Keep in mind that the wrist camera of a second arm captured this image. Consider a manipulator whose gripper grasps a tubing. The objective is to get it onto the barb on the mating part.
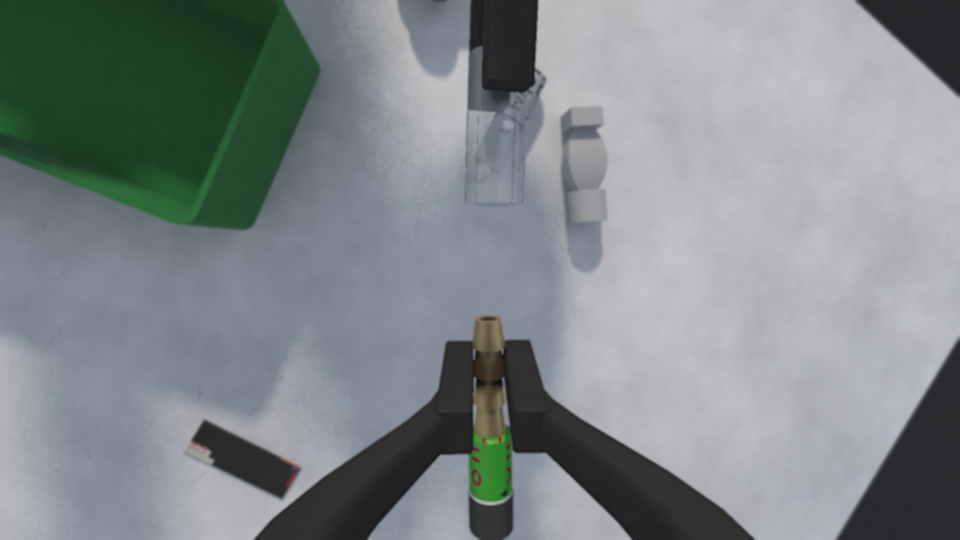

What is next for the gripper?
Swing the tubing's tail end 2° left and 4° towards the camera, pivoting on its leading end. Shift the tubing 1.7 mm left. Then guide it straight on.
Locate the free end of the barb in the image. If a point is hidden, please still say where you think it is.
[488, 318]
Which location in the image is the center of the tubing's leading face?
[493, 205]
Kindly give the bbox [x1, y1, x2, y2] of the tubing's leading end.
[464, 203, 523, 207]
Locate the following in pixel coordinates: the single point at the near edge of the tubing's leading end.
[494, 203]
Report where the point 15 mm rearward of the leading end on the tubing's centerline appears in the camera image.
[495, 138]
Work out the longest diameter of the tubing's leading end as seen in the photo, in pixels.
59
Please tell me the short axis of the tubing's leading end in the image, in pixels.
4
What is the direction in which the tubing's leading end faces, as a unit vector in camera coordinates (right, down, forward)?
[-0.03, 1.00, 0.07]
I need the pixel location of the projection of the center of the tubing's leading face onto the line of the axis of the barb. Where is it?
[486, 205]
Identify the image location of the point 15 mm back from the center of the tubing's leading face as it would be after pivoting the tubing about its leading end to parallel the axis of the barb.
[493, 137]
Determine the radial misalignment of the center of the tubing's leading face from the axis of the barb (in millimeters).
1.7
